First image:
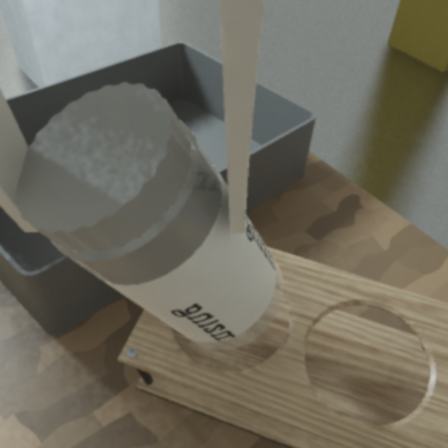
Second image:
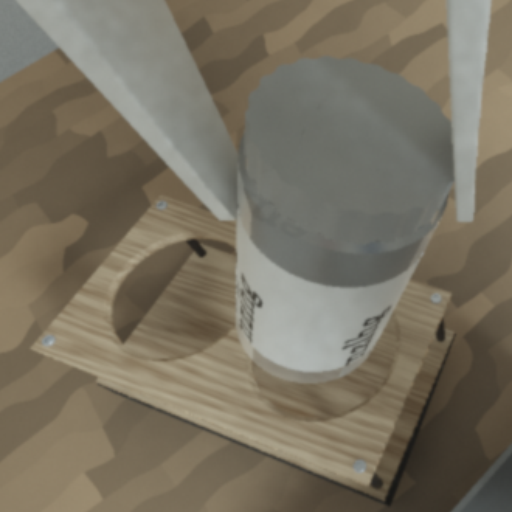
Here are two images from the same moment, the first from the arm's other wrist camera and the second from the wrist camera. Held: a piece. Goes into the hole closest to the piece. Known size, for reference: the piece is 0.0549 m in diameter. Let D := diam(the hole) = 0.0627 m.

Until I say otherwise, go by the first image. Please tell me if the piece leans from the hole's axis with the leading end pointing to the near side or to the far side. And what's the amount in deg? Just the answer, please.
Far side, 2°
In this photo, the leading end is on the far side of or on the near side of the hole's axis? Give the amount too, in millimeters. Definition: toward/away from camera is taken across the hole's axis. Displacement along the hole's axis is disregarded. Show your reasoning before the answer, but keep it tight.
The first image: leading end at (229, 295), hole at (230, 312)
The second image: leading end at (310, 319), hole at (324, 344)
Let g be the gap along the axis, d the offset away from the first image's camera, and s the offset to the right in the first image
s ≈ 0.0 mm
In the first image it looks 8.2 mm out along the axis: 0.42 g + 0.91 d = 8.2
In the second image it looks 11.4 mm out along the axis: 0.44 g - 0.75 d + 0.49 s = 11.4
Solving: g = 23.1 mm, d = -1.6 mm
Final answer: Near side, 1.6 mm
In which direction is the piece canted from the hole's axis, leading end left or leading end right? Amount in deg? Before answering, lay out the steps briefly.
Leading end at (229, 295)
50 mm back along its center line: (181, 246)
If it were straight, that would be at (226, 235)
The difference has a component of 45.7 px left
At about 2.61 px/mm, that's 45.7 / 2.61 = 17.5 mm
Its back end leans asin(17.5 / 50) = 20° that way, so its leading end points right
Final answer: Right, 20°
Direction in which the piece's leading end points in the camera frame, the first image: [0.33, 0.43, 0.84]
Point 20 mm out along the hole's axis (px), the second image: (312, 326)
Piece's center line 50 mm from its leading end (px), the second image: (328, 252)
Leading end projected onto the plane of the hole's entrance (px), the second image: (324, 341)
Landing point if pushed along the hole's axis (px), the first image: (230, 315)
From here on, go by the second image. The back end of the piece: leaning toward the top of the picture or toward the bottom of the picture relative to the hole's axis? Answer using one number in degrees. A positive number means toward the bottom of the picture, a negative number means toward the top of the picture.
-3
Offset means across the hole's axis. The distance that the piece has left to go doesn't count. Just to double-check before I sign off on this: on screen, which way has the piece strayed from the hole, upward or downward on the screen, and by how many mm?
Upward, 1.7 mm
